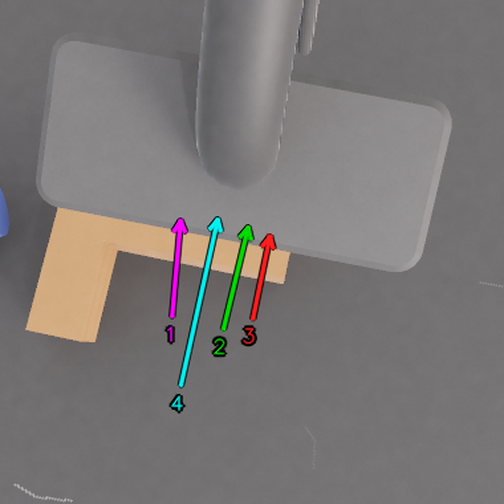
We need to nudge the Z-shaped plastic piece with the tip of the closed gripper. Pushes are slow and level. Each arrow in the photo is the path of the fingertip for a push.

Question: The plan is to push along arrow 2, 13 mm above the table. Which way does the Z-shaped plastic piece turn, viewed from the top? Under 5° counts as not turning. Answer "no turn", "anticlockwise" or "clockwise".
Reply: anticlockwise
